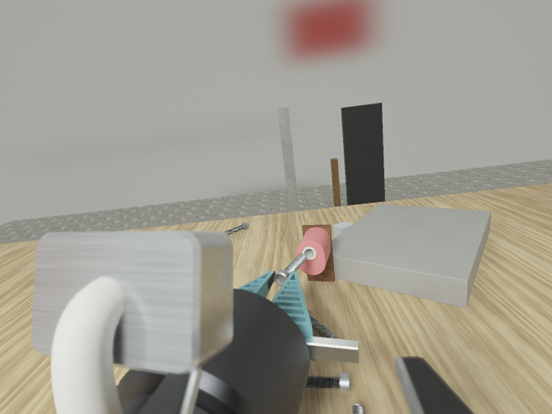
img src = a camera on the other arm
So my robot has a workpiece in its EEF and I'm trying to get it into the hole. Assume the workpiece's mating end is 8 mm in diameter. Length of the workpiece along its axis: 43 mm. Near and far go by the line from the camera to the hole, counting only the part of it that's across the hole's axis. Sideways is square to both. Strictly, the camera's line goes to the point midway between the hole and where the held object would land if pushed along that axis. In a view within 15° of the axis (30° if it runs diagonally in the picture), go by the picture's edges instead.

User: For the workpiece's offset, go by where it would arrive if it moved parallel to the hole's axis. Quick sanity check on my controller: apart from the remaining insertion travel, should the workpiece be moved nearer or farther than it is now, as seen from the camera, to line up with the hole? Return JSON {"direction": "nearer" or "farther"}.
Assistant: {"direction": "farther"}
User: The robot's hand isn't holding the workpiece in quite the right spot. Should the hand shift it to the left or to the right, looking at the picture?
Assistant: It should shift it to the right.
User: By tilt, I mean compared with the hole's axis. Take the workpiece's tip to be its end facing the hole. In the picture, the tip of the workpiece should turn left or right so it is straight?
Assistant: left
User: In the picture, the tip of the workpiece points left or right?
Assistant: right
